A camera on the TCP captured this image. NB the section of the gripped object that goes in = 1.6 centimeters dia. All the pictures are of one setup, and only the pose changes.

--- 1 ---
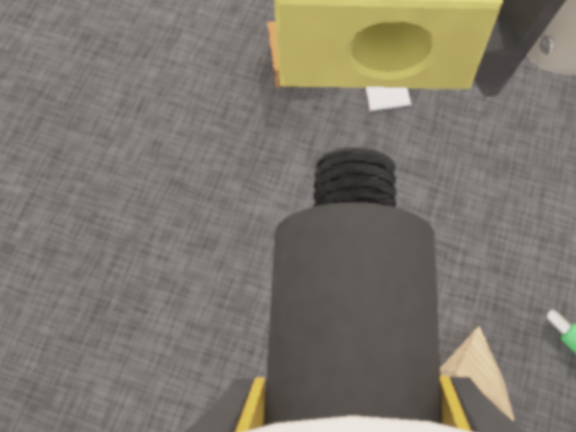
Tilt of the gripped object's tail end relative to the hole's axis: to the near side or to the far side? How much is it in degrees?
2 degrees to the near side
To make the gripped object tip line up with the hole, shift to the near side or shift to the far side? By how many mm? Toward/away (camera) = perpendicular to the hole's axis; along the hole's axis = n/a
0.9 mm to the far side
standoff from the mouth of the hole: 27.7 mm

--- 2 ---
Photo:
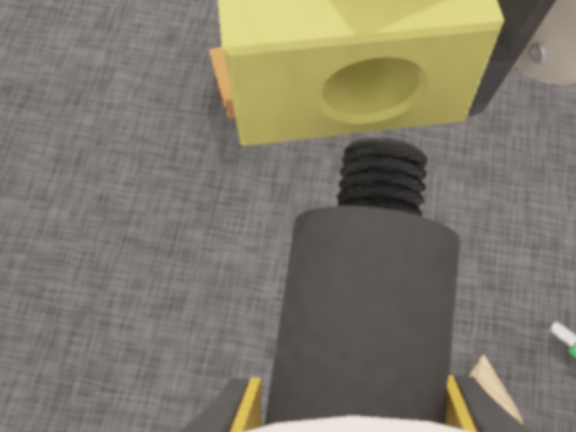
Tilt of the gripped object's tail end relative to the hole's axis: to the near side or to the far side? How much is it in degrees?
4 degrees to the far side
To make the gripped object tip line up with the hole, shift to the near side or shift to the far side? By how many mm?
9.8 mm to the near side
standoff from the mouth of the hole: 7.3 mm

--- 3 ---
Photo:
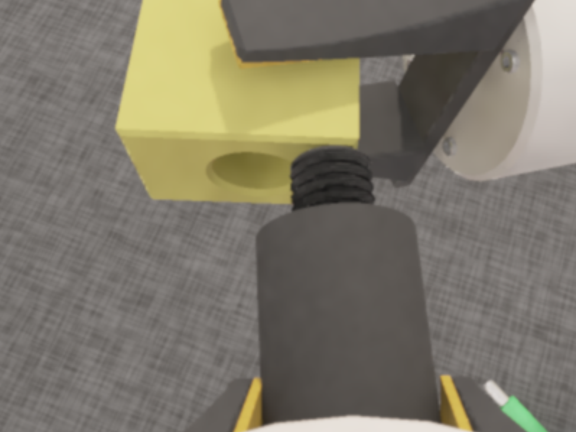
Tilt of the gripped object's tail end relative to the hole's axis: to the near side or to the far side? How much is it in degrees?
1 degree to the near side
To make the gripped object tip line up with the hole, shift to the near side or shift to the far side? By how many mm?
9.2 mm to the far side
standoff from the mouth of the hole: 1.2 mm

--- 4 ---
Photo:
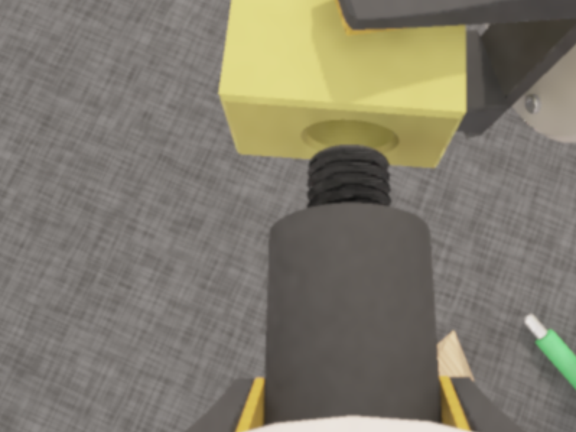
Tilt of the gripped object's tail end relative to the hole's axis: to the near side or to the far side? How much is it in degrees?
9 degrees to the near side
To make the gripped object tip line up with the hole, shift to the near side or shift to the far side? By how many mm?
4.2 mm to the far side
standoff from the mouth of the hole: 6.5 mm

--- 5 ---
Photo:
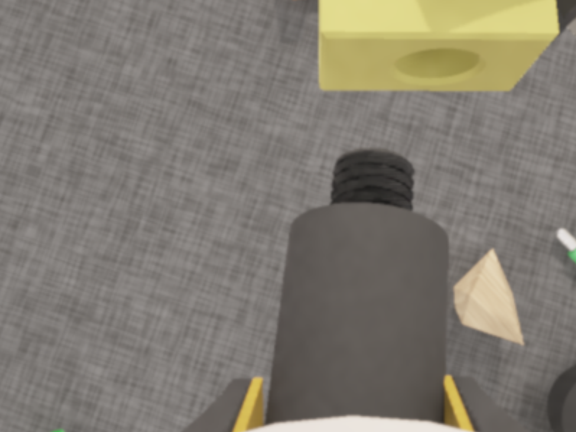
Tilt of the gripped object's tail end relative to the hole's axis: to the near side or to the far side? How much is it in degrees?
17 degrees to the near side
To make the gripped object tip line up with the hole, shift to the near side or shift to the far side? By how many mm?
5.6 mm to the far side
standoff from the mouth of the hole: 22.2 mm

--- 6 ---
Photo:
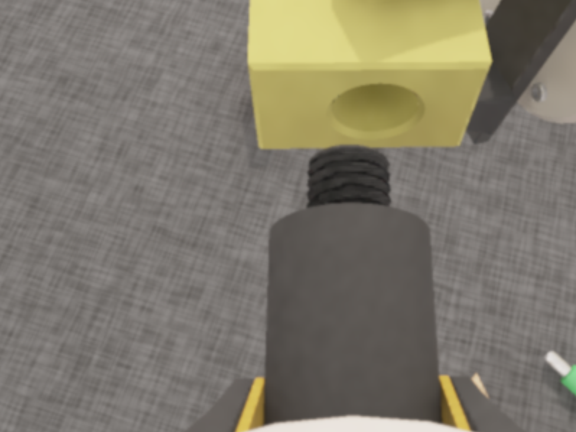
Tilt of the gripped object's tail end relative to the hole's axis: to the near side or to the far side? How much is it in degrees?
1 degree to the far side
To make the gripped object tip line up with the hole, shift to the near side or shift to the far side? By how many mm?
0.9 mm to the far side
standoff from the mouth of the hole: 11.7 mm

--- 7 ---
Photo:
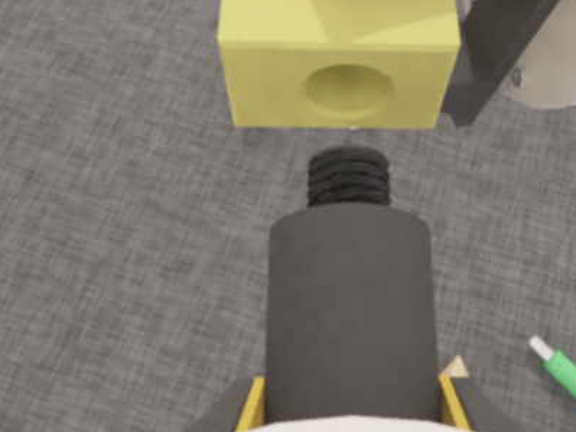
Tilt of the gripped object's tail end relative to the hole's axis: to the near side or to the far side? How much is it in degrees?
0 degrees
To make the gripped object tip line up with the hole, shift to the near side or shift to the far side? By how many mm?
0.0 mm
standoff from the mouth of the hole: 16.0 mm

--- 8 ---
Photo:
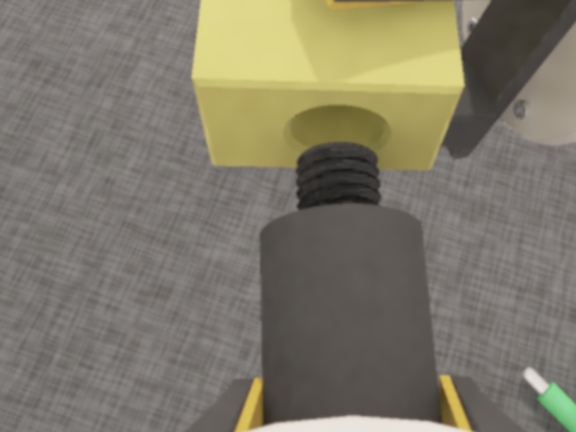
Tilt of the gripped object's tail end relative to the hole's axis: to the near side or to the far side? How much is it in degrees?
2 degrees to the far side
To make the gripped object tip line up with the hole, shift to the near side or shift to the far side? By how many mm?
5.5 mm to the near side
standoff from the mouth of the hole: 2.2 mm
